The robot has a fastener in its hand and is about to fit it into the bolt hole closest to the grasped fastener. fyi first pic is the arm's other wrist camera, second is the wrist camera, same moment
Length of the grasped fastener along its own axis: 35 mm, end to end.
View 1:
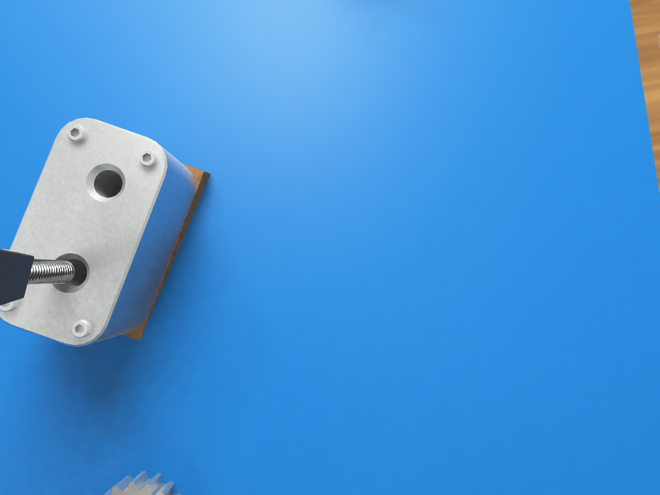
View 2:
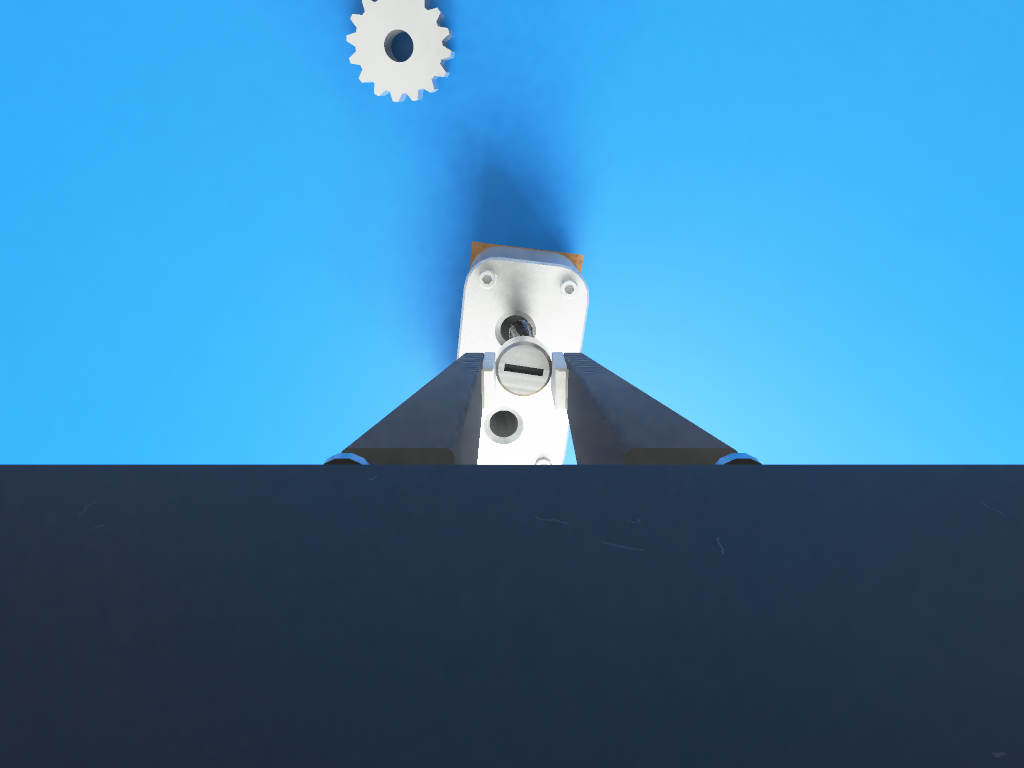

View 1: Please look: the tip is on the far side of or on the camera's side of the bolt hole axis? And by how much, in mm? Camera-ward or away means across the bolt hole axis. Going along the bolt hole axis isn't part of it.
far side, 1 mm

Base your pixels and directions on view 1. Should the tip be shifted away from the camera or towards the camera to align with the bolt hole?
towards

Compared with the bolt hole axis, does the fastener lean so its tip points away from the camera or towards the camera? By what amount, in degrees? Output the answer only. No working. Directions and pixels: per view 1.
0°
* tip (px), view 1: (64, 271)
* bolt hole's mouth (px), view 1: (69, 273)
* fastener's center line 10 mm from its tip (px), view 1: (39, 271)
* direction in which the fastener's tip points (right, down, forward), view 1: [-0.03, 0.08, 1.00]
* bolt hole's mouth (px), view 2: (515, 331)
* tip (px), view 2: (520, 331)
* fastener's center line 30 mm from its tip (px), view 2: (523, 363)
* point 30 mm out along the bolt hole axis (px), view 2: (516, 363)
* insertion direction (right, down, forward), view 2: [0.00, -0.28, 0.96]
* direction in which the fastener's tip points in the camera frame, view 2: [0.00, -0.28, 0.96]
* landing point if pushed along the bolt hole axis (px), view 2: (520, 331)
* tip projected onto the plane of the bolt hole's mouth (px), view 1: (64, 271)

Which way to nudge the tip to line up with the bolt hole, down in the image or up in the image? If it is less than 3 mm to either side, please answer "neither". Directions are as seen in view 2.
neither

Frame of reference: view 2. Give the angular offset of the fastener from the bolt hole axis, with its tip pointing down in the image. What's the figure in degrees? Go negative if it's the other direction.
0
